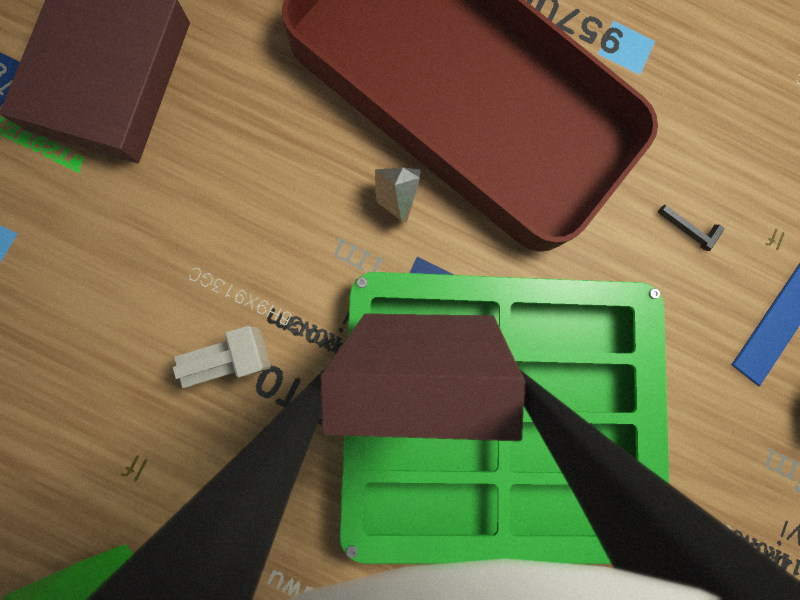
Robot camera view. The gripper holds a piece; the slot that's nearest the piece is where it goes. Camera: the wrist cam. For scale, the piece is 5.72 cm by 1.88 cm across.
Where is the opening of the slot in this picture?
(435, 323)

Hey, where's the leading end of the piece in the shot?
(428, 335)

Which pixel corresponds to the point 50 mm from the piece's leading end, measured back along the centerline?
(424, 373)

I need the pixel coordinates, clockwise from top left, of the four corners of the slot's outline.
(370, 296), (500, 301), (499, 349), (369, 345)

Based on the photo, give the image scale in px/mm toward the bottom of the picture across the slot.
2.1

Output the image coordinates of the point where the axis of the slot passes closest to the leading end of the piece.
(439, 321)

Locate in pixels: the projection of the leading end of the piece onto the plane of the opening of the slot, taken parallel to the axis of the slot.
(424, 336)

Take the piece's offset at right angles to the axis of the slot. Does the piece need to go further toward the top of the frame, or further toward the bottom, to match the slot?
Further toward the top

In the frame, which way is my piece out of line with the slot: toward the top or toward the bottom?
bottom

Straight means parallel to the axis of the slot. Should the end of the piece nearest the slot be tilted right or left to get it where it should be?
left

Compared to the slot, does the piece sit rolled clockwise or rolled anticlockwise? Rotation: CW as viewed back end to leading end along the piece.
Anticlockwise

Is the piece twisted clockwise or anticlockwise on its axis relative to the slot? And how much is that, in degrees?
Anticlockwise, 2 deg

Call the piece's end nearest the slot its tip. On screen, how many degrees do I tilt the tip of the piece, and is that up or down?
16°, down

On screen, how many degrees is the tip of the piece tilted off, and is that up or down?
16°, up
